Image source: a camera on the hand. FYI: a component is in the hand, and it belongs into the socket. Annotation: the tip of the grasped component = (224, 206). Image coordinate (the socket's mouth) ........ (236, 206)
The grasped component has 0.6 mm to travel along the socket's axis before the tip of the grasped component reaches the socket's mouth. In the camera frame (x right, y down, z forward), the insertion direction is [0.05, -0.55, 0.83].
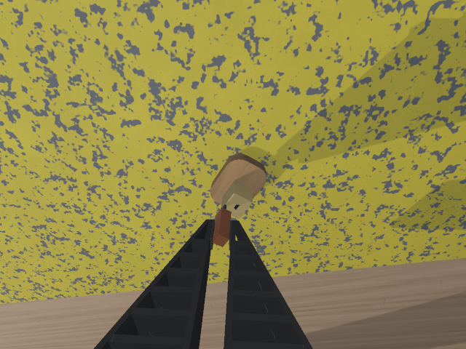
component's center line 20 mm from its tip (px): (222, 227)
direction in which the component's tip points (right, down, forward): [0.04, -0.55, 0.84]
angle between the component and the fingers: 0 deg
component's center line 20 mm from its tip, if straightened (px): (221, 227)
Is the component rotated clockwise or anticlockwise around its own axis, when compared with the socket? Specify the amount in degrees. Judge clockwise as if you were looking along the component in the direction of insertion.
Hard to tell from this view: probably between 35 deg clockwise and 16 deg anticlockwise. I'd look again from closer, or from another side.
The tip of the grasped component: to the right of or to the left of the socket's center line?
left
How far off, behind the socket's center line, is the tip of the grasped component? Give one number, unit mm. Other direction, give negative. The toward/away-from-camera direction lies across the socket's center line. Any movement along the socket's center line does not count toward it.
-0.2
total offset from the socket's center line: 8.3 mm
